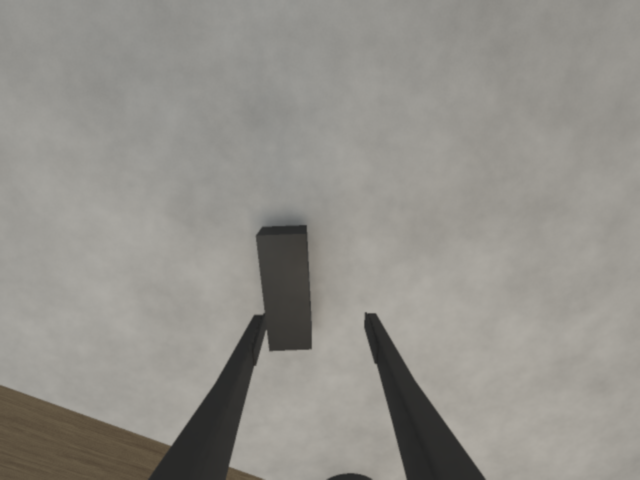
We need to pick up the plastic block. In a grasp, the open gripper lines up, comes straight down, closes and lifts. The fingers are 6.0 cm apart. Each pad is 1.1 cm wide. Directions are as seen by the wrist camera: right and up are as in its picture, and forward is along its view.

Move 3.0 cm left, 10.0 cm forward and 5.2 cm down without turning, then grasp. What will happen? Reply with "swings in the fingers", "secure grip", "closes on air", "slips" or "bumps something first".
secure grip

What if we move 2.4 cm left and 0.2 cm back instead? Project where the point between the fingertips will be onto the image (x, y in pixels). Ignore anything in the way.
(275, 321)

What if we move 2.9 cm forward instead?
(316, 307)
